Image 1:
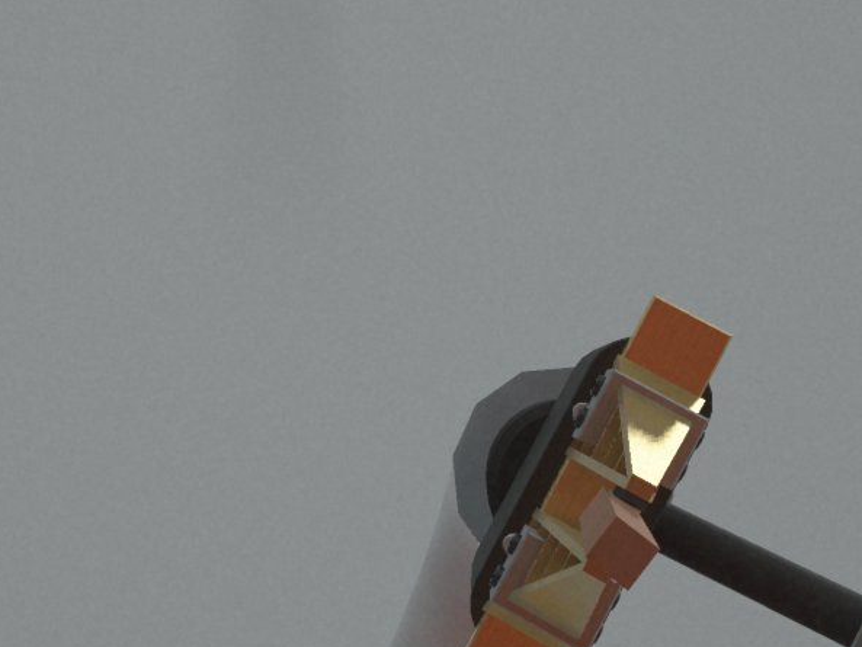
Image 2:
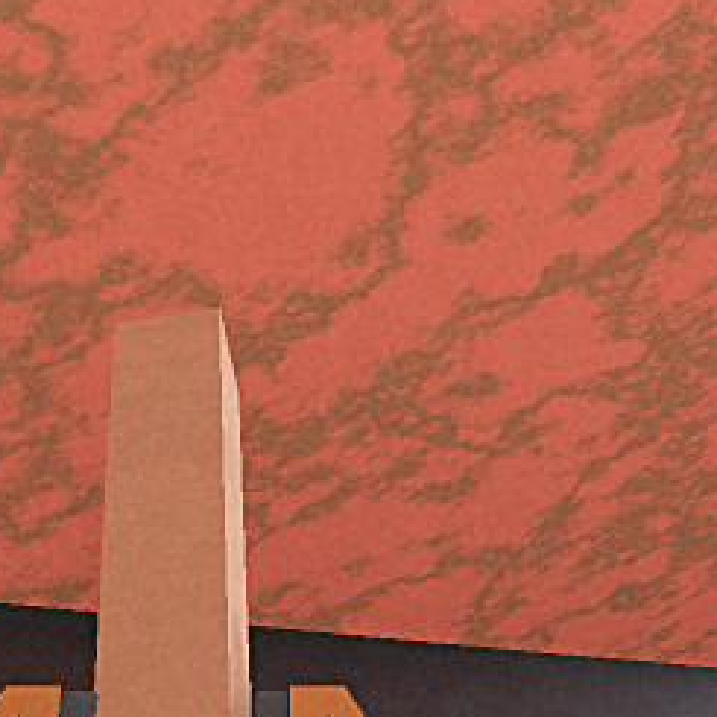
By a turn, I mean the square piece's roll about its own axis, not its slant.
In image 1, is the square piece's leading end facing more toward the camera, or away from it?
Toward

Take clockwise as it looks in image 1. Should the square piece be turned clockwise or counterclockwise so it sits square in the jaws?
Counterclockwise

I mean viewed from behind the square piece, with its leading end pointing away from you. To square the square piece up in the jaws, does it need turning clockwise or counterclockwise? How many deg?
9° clockwise

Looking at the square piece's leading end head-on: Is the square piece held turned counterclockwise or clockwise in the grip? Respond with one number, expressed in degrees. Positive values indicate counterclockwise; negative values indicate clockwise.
-9

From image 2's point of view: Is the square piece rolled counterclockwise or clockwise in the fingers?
Counterclockwise
